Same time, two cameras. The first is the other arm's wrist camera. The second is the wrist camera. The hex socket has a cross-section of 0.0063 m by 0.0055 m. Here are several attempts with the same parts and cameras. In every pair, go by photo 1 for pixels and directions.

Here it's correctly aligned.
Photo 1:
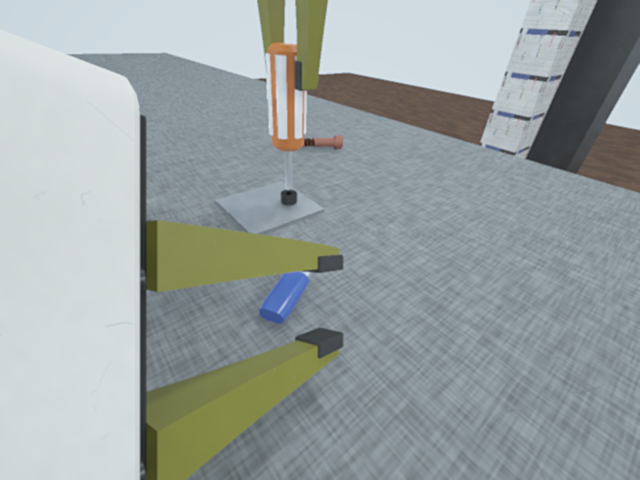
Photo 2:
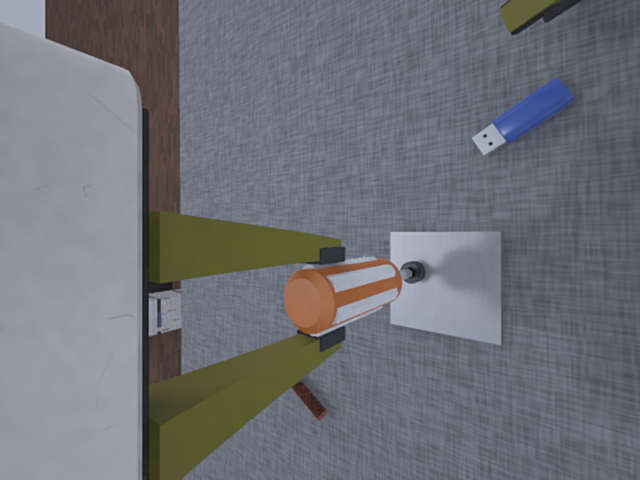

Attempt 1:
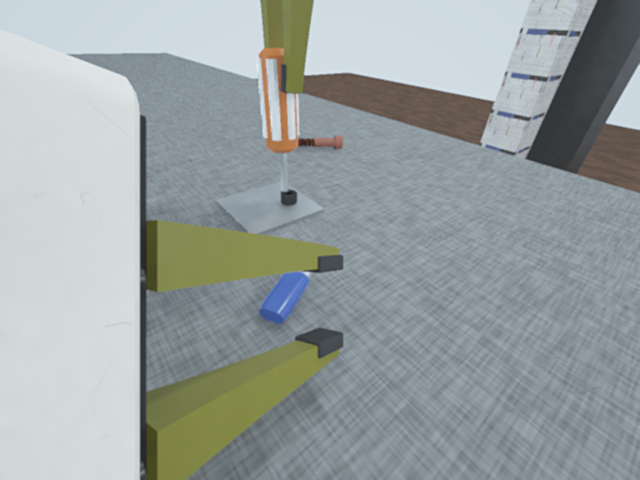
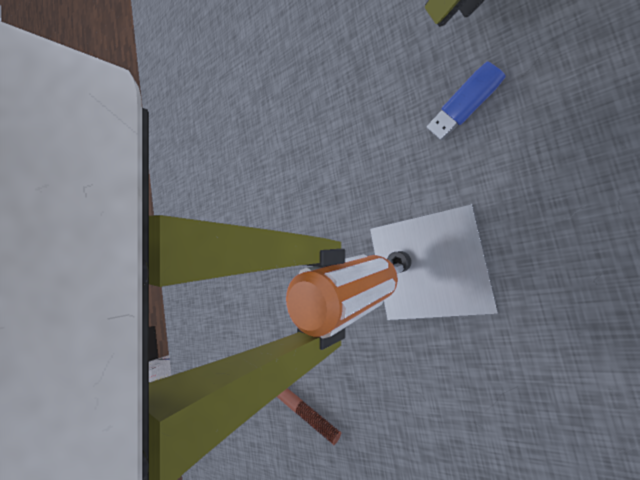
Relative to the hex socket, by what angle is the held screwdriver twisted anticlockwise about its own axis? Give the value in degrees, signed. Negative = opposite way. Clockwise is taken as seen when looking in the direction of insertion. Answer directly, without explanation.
1.8

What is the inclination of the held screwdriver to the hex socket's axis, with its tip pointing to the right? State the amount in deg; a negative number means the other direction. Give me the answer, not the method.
1.9

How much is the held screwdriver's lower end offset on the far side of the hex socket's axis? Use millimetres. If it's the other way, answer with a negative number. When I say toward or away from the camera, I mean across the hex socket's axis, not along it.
2.3
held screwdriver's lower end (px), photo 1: (285, 190)
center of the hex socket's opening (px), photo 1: (288, 192)
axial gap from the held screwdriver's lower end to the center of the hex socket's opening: 0.7 mm

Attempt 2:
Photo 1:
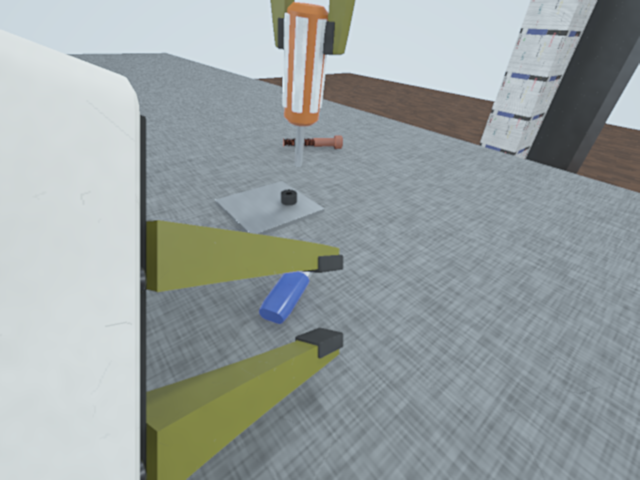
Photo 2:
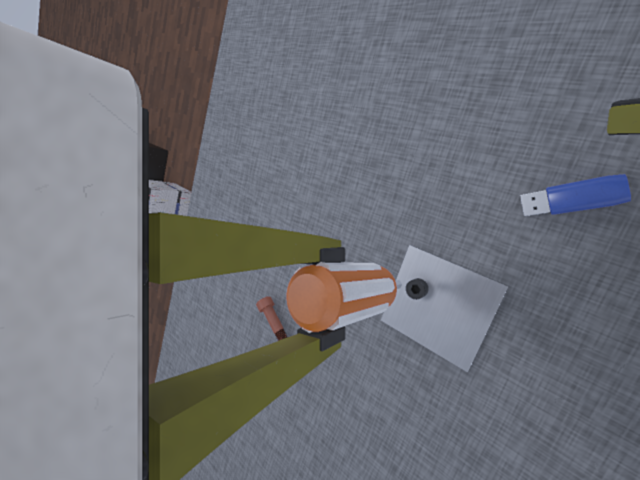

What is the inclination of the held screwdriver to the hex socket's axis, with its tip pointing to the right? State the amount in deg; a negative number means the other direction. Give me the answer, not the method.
-3.3

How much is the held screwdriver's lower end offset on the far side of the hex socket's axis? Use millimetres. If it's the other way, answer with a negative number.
-1.7
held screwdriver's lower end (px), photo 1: (298, 165)
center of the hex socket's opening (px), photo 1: (288, 192)
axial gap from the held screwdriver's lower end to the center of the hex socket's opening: 23.1 mm

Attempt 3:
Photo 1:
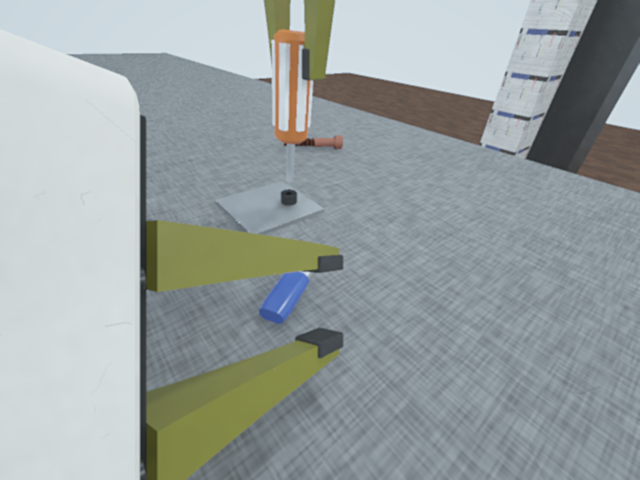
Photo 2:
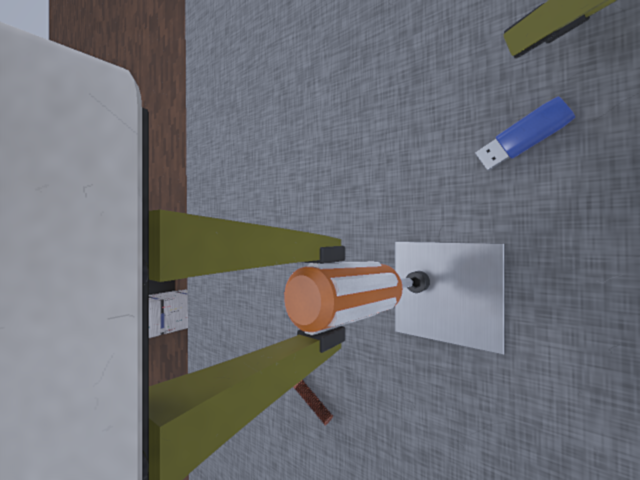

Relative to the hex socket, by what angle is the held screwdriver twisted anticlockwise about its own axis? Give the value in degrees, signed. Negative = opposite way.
-9.5

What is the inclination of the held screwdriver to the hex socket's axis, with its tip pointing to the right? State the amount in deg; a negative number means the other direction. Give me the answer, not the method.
-2.1

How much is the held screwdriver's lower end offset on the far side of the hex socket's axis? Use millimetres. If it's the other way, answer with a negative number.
-1.1
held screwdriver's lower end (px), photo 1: (289, 181)
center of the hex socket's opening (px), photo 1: (288, 192)
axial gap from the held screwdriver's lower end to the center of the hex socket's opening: 10.2 mm

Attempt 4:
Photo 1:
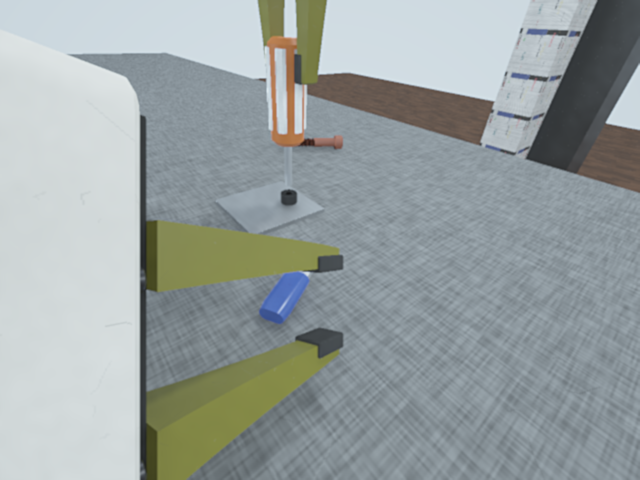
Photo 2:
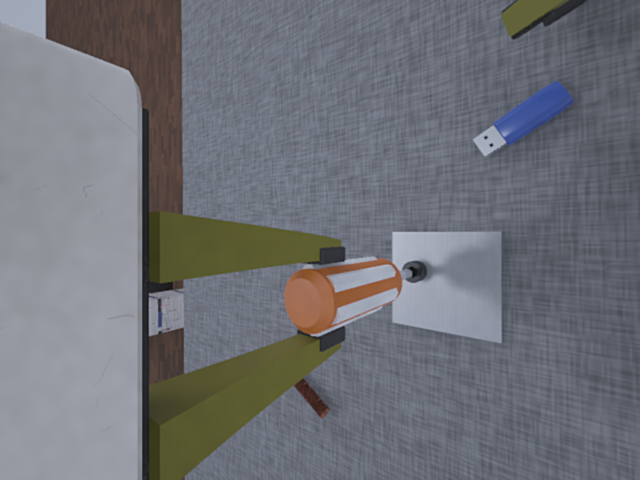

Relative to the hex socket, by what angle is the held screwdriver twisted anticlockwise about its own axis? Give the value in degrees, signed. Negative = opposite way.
0.0

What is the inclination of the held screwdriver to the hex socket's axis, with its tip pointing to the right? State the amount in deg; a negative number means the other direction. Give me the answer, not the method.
0.0

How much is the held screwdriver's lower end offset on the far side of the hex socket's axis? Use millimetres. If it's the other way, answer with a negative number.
-0.1
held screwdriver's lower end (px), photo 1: (288, 184)
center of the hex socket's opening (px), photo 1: (288, 192)
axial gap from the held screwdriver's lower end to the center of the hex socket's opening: 6.8 mm
